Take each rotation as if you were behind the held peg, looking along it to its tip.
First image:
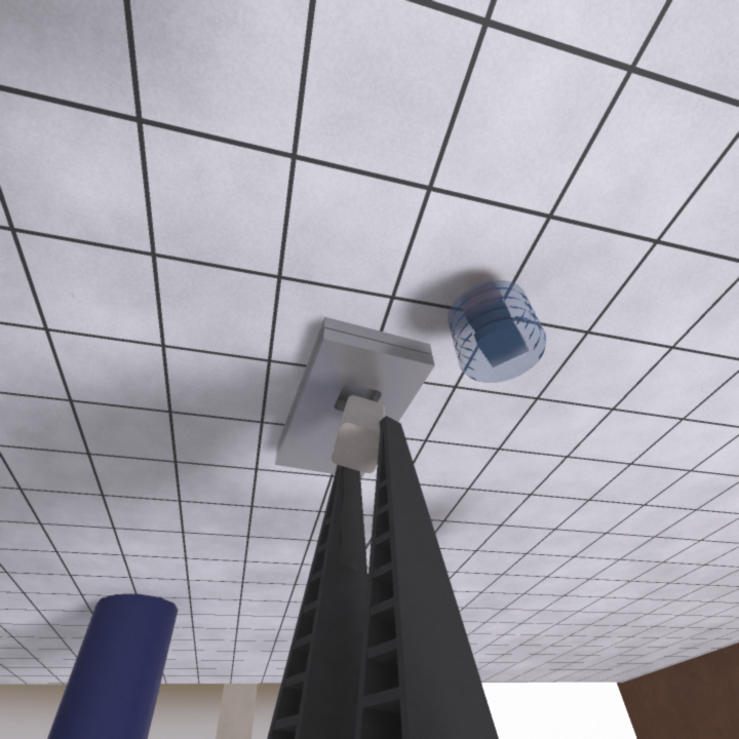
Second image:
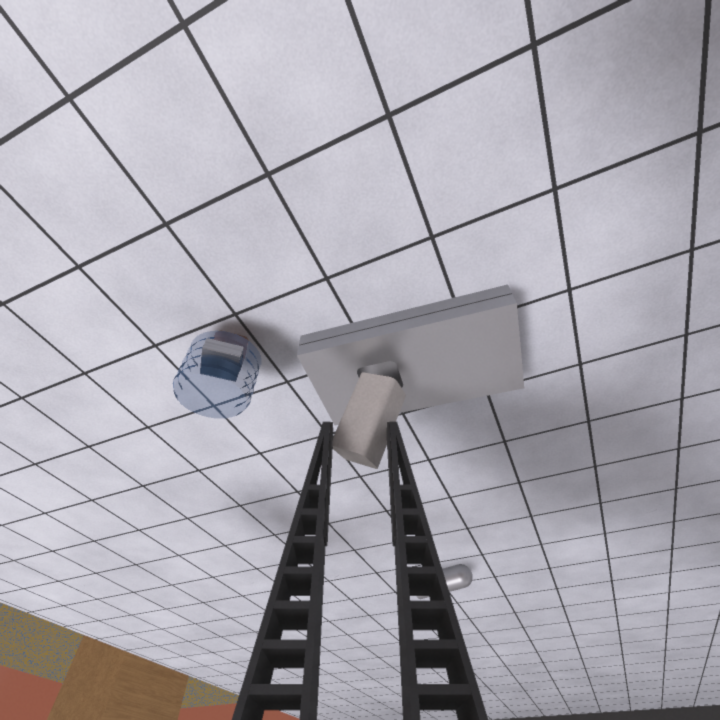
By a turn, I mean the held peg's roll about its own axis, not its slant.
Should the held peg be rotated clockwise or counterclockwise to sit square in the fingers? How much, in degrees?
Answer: 25° clockwise
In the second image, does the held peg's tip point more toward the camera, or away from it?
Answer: Away
